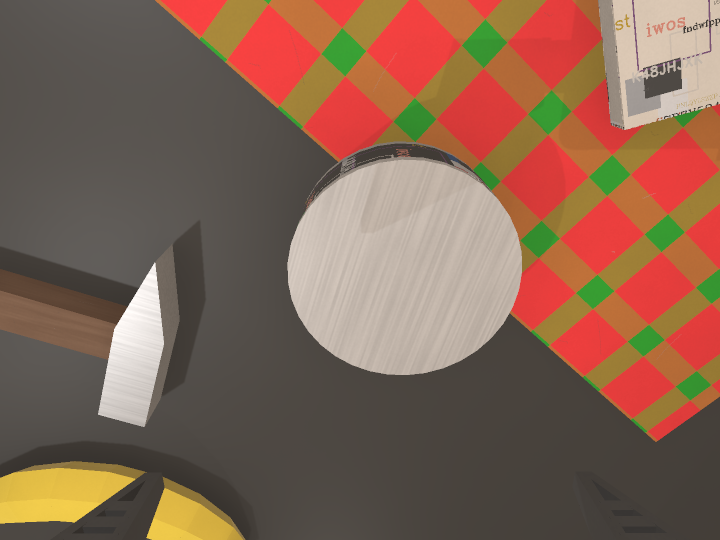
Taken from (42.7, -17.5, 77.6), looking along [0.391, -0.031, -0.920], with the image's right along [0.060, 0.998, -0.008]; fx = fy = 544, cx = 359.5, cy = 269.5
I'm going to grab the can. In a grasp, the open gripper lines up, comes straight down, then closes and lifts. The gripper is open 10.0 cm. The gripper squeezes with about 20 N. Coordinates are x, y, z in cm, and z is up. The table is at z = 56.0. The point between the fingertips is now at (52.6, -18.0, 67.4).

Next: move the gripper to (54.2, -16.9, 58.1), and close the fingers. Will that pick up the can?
No.

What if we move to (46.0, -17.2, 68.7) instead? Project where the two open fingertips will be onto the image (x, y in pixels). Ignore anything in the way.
(104, 244) and (680, 240)

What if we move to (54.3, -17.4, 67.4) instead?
(198, 531) and (589, 531)

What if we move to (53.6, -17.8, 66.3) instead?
(192, 478) and (562, 478)
